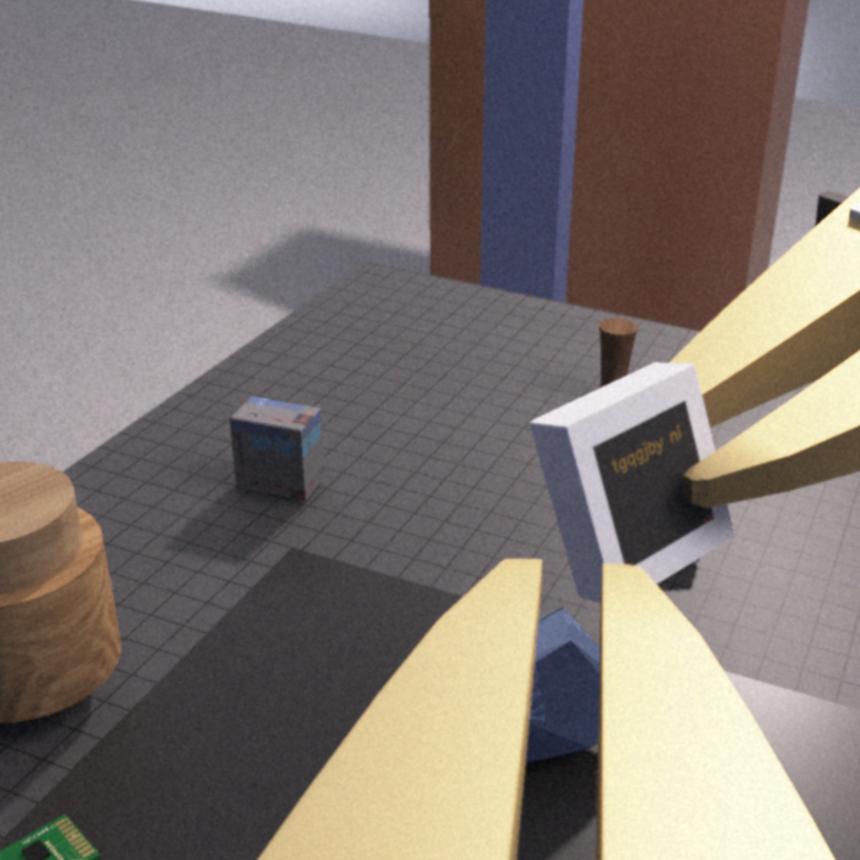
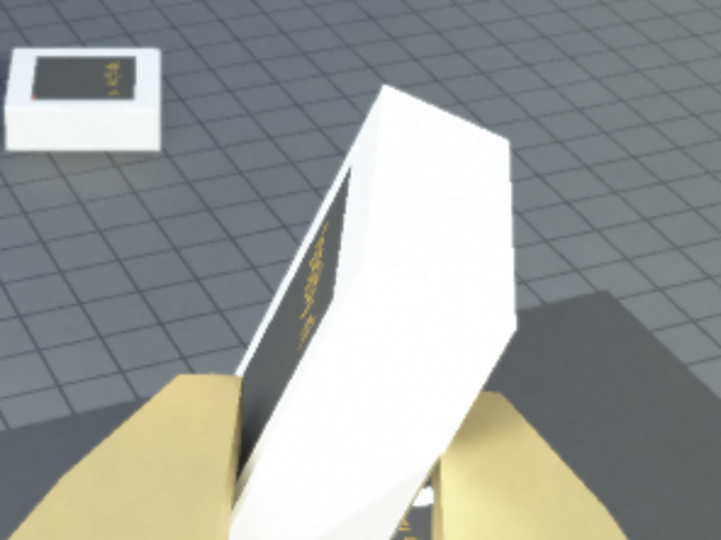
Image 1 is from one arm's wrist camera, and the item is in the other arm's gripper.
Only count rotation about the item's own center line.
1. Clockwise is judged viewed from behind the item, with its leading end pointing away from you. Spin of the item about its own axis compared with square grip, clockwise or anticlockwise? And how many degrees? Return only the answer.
22° clockwise

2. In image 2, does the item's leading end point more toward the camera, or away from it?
Away
